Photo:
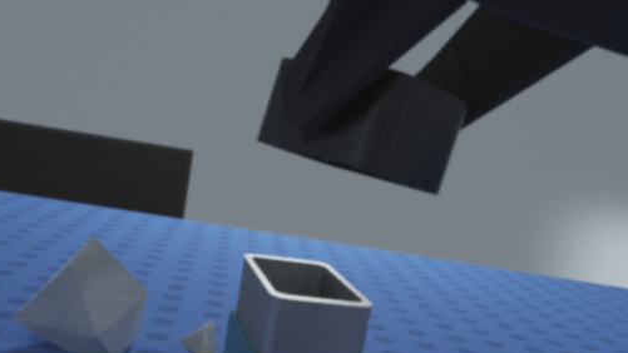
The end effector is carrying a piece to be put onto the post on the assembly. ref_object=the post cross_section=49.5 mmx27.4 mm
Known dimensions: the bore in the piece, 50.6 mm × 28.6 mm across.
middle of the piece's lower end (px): [342, 167]
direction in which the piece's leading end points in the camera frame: [-0.30, 0.95, 0.07]
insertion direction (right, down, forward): [-0.16, 0.97, 0.15]
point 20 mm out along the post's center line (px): [314, 208]

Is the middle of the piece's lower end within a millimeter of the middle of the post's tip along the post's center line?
no
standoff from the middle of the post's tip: 32.5 mm
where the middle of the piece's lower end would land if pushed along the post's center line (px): [322, 277]

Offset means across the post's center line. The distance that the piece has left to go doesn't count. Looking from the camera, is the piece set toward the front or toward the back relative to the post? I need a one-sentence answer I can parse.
It is set toward the back.

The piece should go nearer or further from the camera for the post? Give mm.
Nearer, 5.4 mm.

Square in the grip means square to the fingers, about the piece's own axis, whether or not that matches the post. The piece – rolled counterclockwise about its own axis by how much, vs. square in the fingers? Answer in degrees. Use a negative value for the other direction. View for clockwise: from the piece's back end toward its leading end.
4

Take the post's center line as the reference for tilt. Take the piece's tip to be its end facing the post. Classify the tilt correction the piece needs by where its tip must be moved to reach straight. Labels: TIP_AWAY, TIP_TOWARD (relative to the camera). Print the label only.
TIP_AWAY

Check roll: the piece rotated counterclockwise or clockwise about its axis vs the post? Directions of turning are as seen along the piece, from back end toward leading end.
counterclockwise

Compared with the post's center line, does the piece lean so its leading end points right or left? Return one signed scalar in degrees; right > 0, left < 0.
-8

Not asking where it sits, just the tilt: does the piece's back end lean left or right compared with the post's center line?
right
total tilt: 9°
